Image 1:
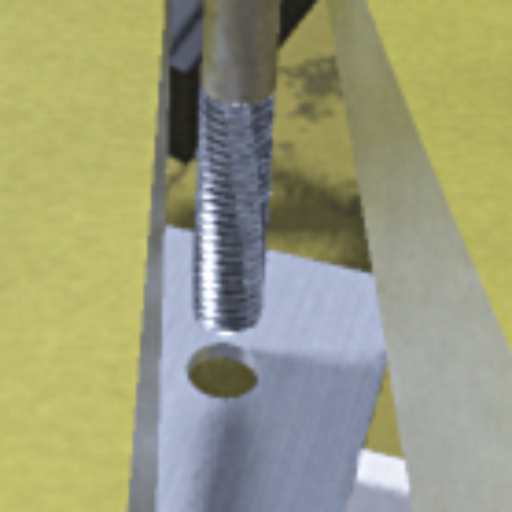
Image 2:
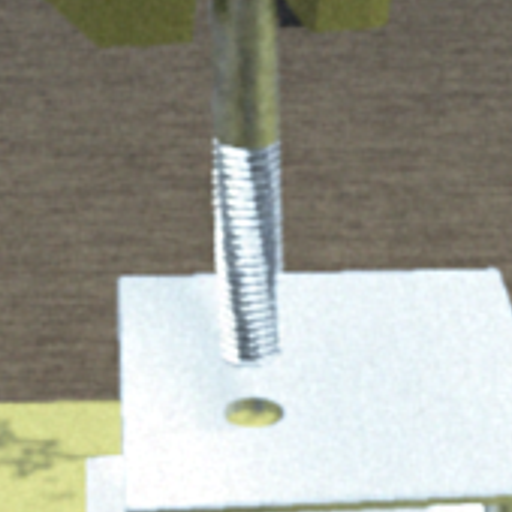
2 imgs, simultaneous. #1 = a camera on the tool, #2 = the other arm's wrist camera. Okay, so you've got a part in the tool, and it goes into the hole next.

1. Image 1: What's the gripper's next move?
It's lined up and straight, so push it straight in.
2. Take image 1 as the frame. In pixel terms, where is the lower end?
(226, 310)
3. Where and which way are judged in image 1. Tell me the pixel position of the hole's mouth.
(223, 370)
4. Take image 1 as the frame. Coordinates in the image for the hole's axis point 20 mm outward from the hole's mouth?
(233, 176)
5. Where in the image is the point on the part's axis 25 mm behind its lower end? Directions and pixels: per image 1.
(239, 56)
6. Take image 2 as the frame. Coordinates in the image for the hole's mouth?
(253, 412)
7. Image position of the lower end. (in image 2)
(252, 355)
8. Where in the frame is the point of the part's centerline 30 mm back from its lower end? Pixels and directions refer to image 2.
(244, 55)
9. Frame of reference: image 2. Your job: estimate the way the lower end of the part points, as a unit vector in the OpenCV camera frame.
[-0.08, 0.80, 0.59]
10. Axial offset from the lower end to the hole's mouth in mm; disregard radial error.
6.4 mm
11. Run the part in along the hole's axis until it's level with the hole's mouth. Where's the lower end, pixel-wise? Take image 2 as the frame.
(253, 412)
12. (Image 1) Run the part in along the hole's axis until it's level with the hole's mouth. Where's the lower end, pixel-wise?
(223, 370)
